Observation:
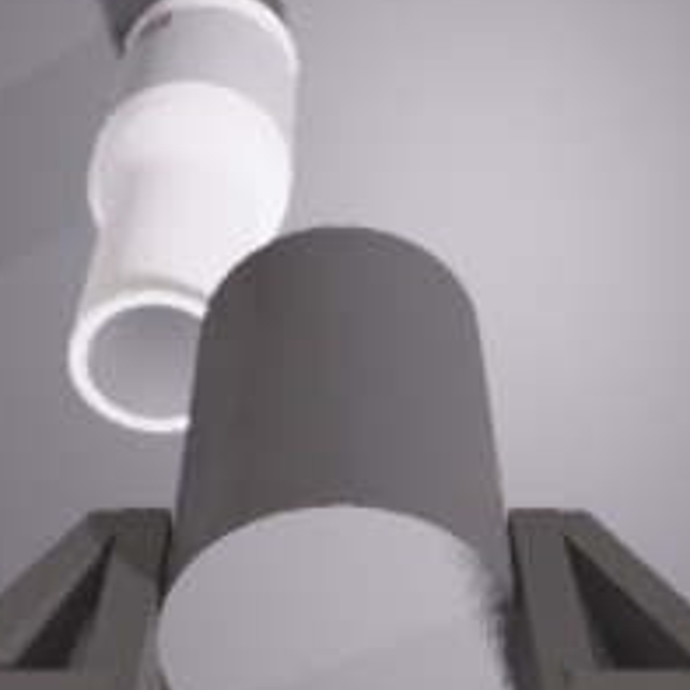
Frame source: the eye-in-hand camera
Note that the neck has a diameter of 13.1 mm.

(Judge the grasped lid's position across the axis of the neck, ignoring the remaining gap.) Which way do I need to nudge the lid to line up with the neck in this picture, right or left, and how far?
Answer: Left, 12.4 mm
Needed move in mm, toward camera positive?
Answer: -10.6 mm
